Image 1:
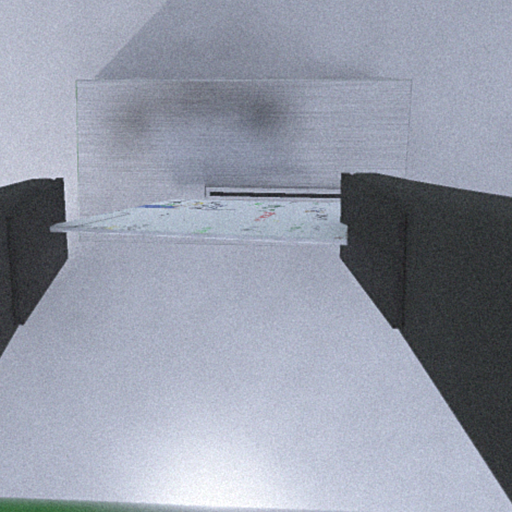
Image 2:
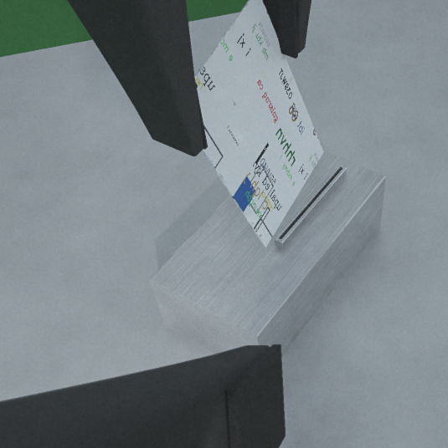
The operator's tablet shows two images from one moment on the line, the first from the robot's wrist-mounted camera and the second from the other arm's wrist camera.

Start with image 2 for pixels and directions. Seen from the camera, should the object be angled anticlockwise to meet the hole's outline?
No
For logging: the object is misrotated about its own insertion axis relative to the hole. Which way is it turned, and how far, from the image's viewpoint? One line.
counterclockwise 2 degrees
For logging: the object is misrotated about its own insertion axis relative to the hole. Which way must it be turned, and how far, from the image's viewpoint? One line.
clockwise 2 degrees
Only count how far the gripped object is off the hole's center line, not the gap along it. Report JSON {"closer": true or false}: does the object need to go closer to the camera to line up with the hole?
{"closer": false}
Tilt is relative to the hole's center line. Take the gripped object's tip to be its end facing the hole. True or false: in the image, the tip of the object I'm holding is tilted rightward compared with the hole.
True
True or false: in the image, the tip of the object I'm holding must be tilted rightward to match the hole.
False
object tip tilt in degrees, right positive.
16
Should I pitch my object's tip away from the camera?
No.
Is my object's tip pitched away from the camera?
Yes.
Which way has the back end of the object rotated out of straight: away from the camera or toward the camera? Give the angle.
Toward the camera, 7°
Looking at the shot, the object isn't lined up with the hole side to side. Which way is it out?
Left
